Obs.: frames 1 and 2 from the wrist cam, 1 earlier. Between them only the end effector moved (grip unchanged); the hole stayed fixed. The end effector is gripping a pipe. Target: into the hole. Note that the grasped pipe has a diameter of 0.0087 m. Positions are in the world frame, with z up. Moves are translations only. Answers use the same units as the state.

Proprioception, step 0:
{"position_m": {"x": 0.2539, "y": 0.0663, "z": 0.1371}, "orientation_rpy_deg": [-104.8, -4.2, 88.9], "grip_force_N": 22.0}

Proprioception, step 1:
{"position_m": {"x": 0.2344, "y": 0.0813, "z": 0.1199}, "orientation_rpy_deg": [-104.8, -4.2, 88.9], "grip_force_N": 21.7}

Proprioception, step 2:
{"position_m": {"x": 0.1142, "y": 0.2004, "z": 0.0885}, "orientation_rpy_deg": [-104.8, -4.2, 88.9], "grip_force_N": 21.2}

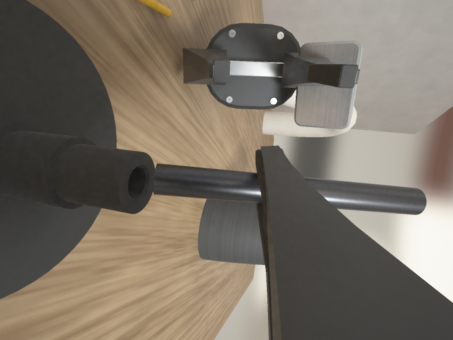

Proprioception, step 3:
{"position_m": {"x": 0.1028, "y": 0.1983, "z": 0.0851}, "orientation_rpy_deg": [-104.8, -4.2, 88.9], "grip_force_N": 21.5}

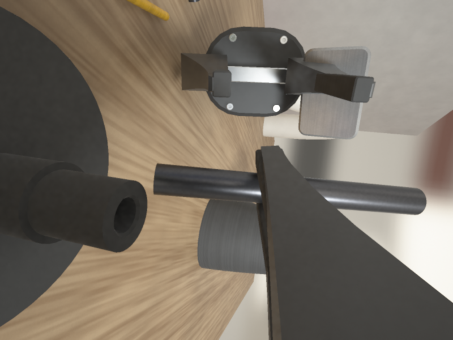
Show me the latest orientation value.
[-104.8, -4.2, 88.9]
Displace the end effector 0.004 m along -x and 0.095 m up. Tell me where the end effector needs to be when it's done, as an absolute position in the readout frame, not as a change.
{"x": 0.0988, "y": 0.1983, "z": 0.1801}
